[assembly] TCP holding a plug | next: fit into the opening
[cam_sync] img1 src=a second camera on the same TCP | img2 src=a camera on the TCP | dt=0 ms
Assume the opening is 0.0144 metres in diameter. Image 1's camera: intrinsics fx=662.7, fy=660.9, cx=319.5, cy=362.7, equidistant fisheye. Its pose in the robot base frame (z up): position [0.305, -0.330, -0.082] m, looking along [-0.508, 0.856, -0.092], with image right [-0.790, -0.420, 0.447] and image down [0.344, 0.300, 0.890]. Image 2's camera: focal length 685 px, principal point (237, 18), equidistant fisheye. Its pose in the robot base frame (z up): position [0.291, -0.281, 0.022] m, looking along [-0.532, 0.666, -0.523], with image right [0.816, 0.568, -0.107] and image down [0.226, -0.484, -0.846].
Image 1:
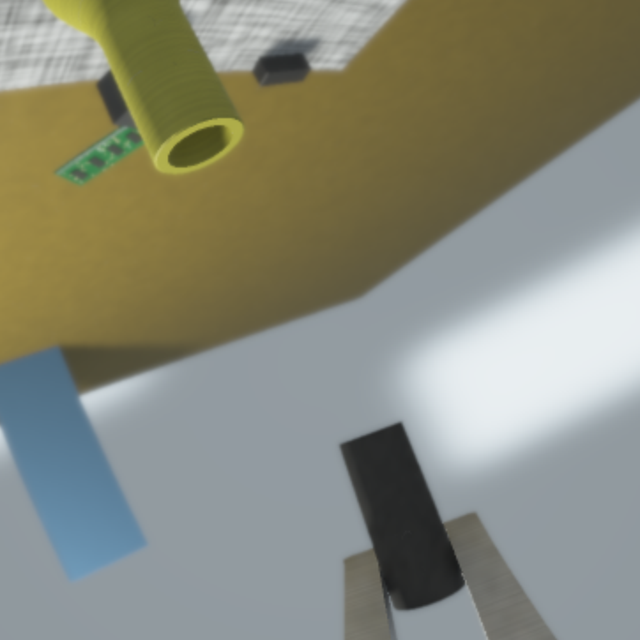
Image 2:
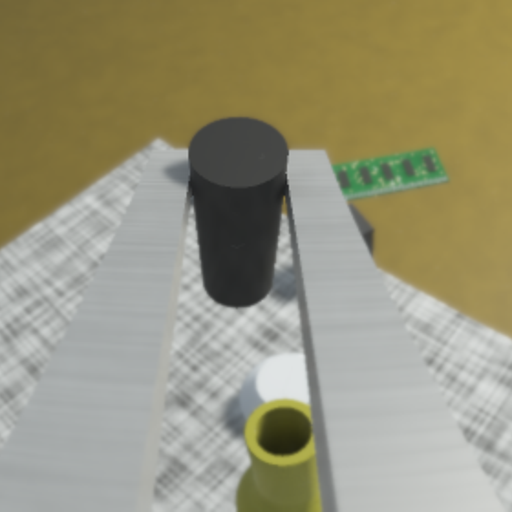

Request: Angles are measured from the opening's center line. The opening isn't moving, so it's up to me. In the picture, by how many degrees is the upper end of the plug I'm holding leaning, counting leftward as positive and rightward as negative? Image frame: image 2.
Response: -6°
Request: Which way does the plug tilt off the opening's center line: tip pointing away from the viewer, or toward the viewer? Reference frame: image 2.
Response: Away
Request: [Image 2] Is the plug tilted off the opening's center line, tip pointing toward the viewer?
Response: No
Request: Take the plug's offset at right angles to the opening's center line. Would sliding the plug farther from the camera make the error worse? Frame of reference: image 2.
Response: Yes
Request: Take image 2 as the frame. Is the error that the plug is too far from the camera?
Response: Yes
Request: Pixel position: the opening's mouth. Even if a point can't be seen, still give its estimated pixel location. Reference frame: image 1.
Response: (200, 147)
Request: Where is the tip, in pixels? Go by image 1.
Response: (370, 432)
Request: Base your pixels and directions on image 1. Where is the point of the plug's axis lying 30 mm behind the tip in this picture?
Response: (424, 580)
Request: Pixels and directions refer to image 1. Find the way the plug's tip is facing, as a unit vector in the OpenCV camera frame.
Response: [-0.34, -0.93, 0.12]
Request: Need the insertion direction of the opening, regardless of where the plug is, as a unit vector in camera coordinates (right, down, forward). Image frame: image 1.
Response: [-0.45, -0.89, 0.09]
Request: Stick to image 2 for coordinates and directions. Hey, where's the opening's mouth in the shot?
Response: (283, 431)
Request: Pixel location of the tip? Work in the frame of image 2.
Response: (237, 279)
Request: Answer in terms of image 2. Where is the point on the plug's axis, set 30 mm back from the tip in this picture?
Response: (238, 164)
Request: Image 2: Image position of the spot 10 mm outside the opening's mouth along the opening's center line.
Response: (281, 415)
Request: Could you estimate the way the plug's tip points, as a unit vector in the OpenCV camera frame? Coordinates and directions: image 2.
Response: [0.00, 0.83, 0.56]
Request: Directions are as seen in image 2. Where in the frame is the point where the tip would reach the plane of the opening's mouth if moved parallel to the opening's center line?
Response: (265, 426)
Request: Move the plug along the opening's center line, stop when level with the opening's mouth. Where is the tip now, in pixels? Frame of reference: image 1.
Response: (221, 139)
